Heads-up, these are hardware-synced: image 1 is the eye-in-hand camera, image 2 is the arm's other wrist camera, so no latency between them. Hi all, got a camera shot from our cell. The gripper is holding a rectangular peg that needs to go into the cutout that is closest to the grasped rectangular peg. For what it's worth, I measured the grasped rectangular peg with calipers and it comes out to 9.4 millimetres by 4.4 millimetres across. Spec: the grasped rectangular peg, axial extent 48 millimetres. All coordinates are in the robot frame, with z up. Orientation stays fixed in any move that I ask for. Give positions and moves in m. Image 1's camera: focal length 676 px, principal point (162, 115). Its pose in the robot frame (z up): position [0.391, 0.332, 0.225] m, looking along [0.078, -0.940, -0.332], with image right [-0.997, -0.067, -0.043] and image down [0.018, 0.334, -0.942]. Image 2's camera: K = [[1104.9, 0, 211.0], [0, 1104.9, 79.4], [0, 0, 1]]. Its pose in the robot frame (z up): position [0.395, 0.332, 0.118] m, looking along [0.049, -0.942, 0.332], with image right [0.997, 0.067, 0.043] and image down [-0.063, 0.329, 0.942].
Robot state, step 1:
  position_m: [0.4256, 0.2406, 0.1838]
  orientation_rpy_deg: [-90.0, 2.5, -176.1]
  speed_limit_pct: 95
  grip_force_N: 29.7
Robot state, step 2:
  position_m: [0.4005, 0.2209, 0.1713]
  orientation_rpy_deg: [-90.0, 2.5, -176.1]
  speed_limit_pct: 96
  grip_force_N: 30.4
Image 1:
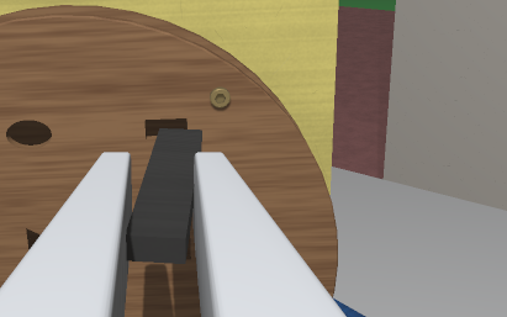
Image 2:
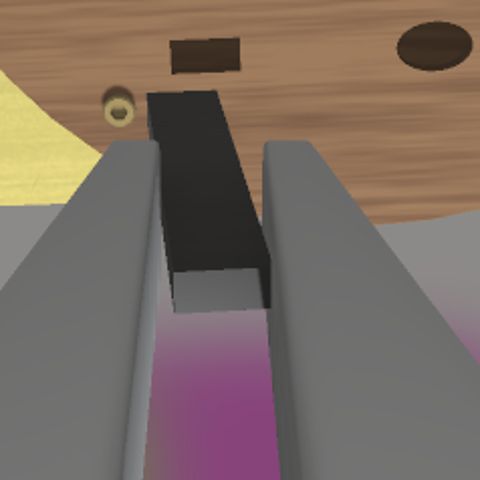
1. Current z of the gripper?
0.1713
